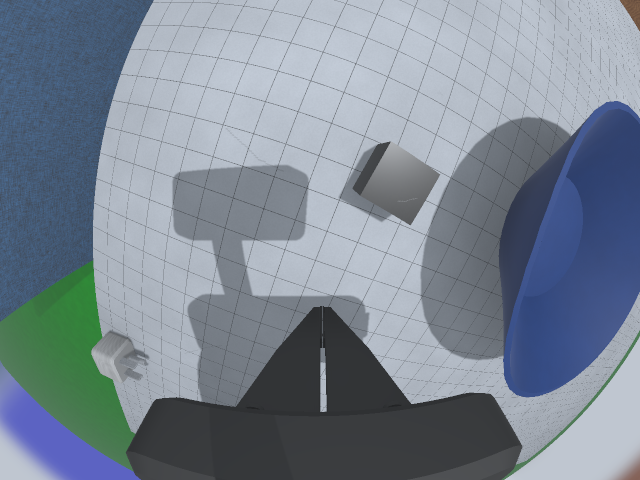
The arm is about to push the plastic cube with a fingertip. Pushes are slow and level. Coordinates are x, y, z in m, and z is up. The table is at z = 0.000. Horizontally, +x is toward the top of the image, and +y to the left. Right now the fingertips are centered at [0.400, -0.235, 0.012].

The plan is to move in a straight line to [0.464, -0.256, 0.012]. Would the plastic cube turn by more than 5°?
Yes.
